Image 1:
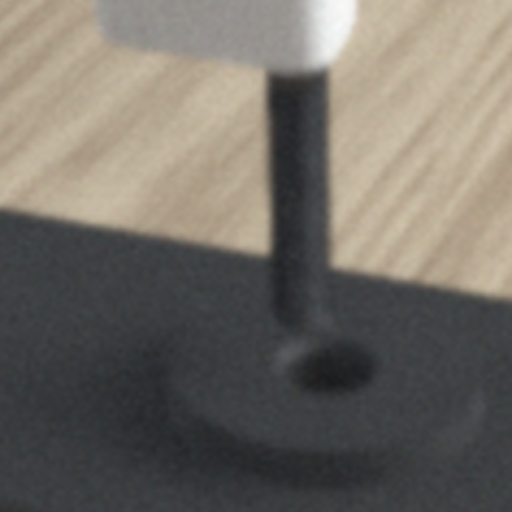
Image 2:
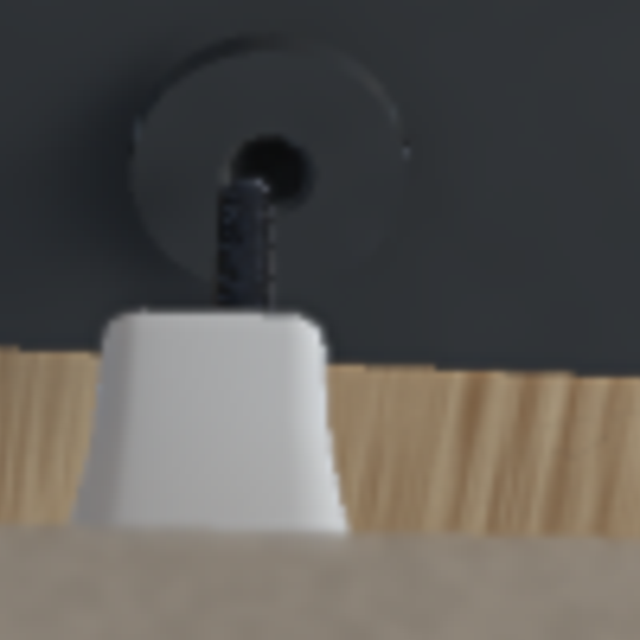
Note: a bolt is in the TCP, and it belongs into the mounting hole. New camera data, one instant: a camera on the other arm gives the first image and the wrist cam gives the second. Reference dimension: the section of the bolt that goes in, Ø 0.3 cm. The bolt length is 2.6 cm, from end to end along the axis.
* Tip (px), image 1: x=301, y=314
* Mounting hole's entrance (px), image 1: x=326, y=365
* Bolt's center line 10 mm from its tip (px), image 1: x=298, y=145
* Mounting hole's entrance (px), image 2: x=268, y=175
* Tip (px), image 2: x=244, y=198
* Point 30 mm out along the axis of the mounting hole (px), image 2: x=267, y=490
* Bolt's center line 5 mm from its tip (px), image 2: x=243, y=255
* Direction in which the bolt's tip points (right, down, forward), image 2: [-0.01, -0.52, 0.85]
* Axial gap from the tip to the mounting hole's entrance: 0.27 cm
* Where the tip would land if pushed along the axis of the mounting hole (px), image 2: x=245, y=174
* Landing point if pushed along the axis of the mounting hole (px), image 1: x=300, y=360
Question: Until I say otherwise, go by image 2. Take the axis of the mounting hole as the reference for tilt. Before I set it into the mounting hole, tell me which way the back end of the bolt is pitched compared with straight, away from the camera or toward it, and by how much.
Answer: Away from the camera by 8°
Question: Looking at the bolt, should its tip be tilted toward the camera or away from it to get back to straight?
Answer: away
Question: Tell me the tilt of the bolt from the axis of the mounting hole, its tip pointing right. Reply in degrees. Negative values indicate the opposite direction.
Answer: 0
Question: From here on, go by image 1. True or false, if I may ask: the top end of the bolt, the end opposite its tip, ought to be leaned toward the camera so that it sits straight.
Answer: False
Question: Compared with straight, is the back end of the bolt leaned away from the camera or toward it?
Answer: Toward the camera
